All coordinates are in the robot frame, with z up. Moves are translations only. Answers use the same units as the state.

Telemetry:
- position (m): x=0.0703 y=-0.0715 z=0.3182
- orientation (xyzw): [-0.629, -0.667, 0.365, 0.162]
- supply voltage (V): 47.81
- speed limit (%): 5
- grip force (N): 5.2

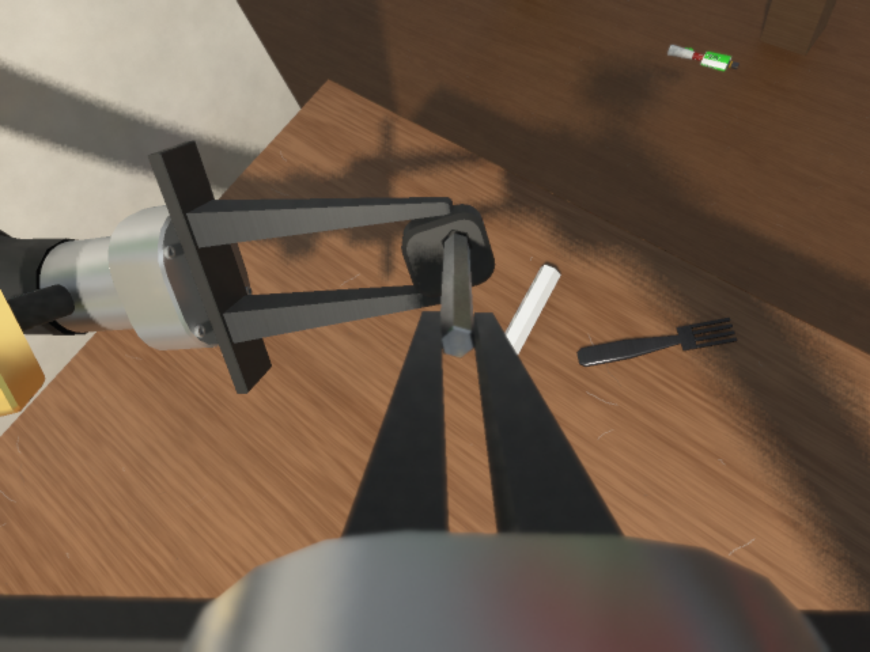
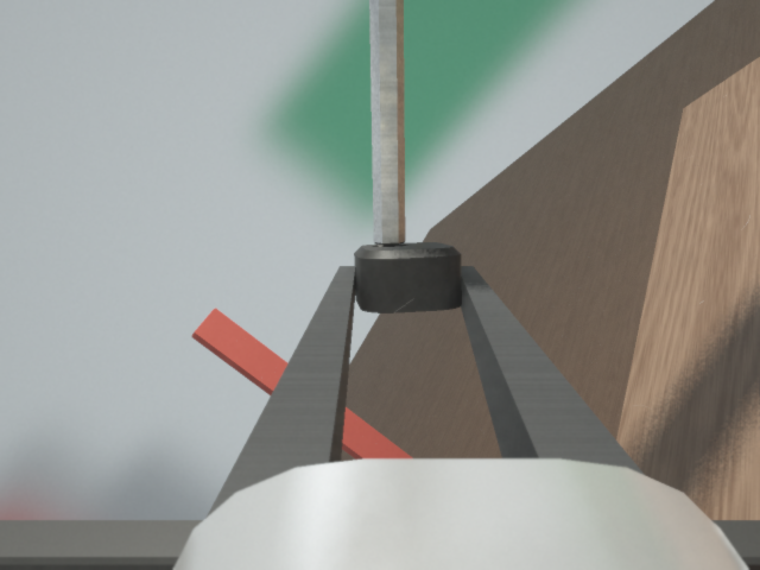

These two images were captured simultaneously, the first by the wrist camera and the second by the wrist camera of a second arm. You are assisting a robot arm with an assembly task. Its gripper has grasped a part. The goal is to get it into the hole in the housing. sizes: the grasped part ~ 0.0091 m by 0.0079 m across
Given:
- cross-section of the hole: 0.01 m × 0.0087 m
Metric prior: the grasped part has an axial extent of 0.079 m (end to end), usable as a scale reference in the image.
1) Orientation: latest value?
[-0.629, -0.667, 0.365, 0.162]
